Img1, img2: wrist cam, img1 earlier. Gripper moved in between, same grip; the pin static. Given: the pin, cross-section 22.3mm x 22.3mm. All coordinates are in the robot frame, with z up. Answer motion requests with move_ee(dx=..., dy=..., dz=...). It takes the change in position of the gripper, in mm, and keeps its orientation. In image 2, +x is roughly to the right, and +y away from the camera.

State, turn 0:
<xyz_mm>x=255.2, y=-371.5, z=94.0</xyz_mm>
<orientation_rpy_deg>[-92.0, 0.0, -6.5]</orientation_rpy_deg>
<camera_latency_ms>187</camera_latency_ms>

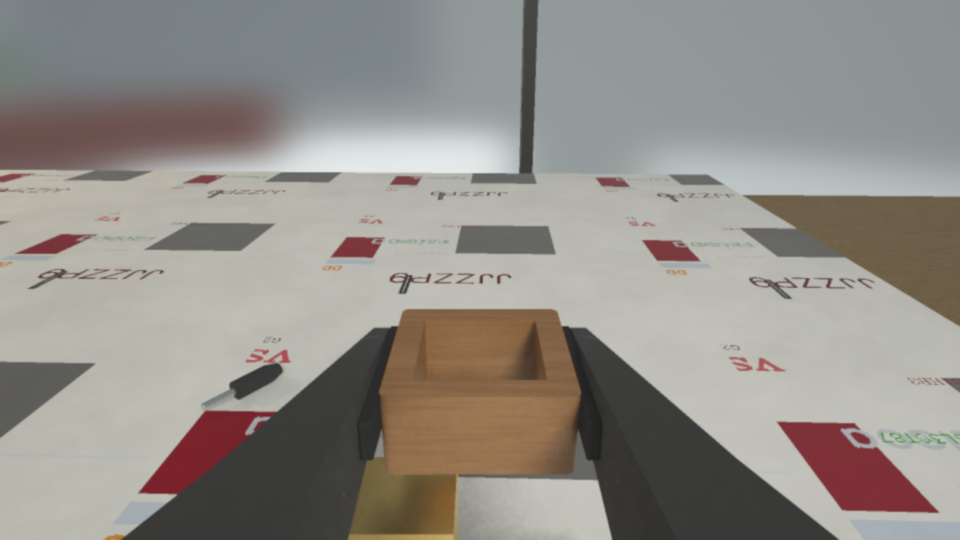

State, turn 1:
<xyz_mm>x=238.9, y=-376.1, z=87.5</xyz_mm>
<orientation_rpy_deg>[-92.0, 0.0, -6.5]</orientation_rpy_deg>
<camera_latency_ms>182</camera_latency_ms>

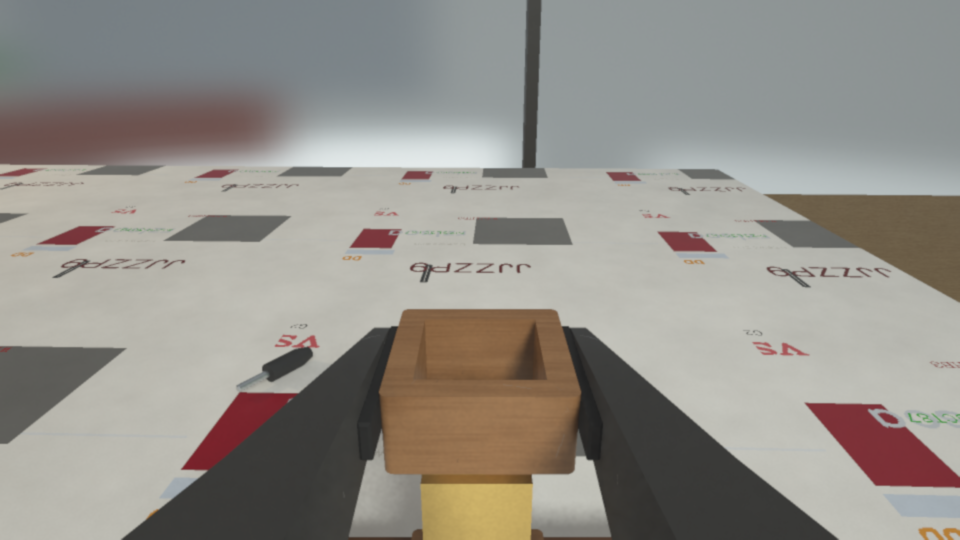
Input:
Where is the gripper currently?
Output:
x=238.9, y=-376.1, z=87.5
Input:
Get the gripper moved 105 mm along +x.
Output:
move_ee(dx=105.0, dy=0.0, dz=0.0)
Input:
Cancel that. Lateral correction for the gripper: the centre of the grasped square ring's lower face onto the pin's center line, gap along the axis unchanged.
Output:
move_ee(dx=-0.6, dy=0.1, dz=0.0)
